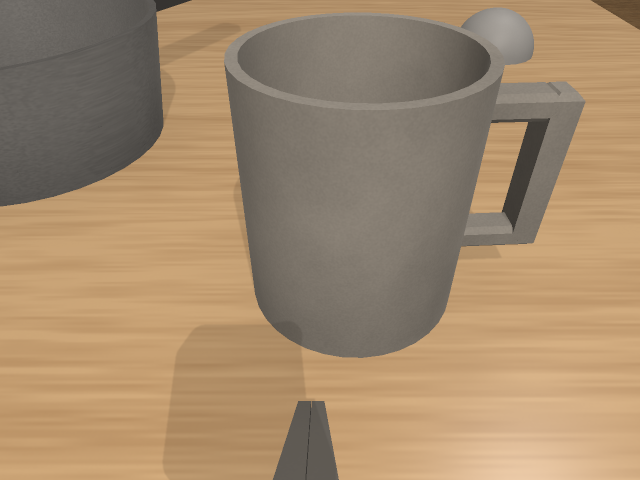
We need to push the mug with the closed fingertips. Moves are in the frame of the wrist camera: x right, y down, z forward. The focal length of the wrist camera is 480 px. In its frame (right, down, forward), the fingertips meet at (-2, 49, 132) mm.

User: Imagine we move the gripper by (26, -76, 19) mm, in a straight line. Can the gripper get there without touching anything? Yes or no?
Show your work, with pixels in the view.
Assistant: Path of the gripper's tip: (311, 416) to (393, 151)
Height above the table: 12 mm to 58 mm
After 34 mm, a finger hits the mug at (345, 285).
Answer: No
